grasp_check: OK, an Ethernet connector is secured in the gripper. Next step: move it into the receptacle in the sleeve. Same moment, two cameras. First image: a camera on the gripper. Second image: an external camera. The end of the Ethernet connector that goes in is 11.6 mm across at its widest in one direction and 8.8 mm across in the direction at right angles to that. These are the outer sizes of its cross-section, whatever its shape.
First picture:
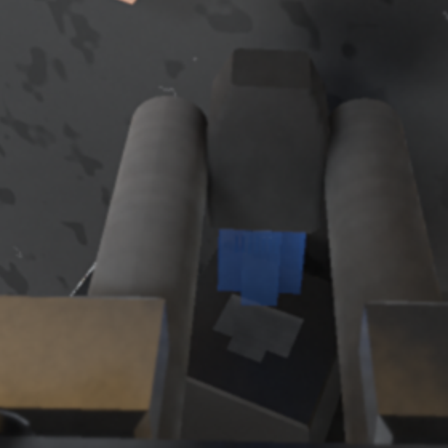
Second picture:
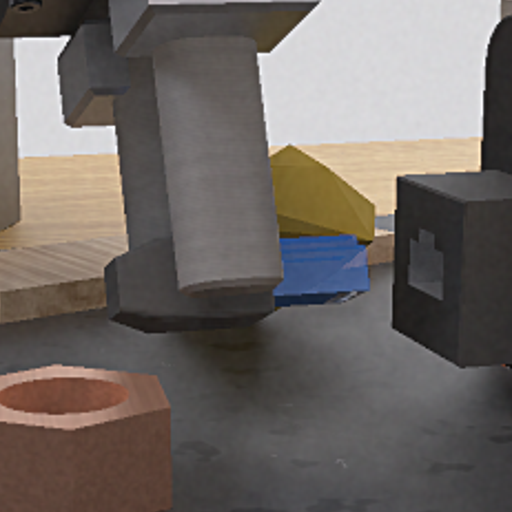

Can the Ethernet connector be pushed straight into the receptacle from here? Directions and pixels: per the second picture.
No. Swing the Ethernet connector's tail end 2 degrees towards the camera, pivoting on its tip. Twist it 22 degrees clockwise, as seen from its tail end. Then slide it straight in.
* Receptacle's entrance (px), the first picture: [258, 324]
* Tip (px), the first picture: [259, 273]
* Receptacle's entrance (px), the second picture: [425, 269]
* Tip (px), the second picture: [355, 274]
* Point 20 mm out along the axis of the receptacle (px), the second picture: [300, 278]
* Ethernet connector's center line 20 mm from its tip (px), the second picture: [225, 282]
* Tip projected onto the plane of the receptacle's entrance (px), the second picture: [425, 269]
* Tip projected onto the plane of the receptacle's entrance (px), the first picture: [258, 324]

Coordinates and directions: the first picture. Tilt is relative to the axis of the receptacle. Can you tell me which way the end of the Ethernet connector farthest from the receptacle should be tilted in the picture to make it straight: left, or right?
Left
